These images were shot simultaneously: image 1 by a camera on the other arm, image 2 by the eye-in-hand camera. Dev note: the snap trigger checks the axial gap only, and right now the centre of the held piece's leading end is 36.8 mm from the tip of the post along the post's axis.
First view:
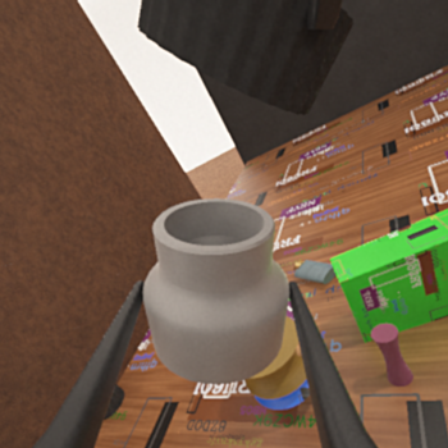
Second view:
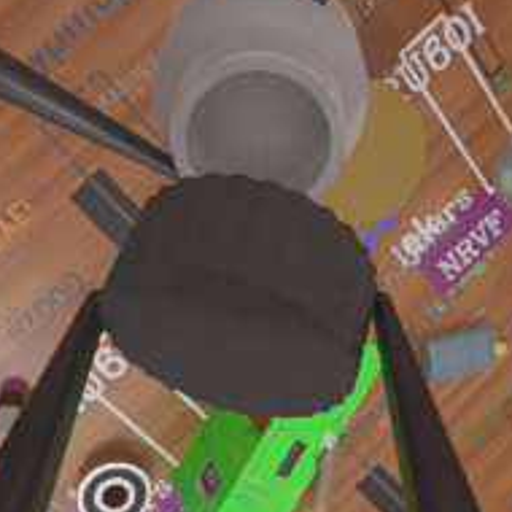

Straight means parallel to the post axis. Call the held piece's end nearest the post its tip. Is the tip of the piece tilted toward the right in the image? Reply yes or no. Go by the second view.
yes

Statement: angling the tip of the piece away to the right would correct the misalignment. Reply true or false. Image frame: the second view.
false

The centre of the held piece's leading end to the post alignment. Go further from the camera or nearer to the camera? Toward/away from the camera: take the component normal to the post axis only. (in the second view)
Nearer

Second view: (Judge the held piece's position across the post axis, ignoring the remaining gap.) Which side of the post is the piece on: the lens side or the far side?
the far side

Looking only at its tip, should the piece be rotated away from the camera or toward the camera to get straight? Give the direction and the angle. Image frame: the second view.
Away from the camera, 18°

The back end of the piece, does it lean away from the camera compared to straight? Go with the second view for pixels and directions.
Yes
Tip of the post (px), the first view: (214,221)
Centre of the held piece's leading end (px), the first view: (229,71)
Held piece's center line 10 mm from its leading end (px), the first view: (246,19)
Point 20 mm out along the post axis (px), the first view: (211,150)
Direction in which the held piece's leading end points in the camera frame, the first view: [-0.38, 0.68, 0.63]
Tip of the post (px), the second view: (258,144)
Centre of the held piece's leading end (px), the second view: (255,267)
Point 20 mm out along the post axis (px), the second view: (255,190)
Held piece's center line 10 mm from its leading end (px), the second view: (238,313)
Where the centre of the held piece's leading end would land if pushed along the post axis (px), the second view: (259,170)
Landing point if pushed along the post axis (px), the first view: (229,216)

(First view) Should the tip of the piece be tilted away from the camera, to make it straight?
No

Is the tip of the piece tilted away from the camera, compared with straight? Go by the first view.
Yes
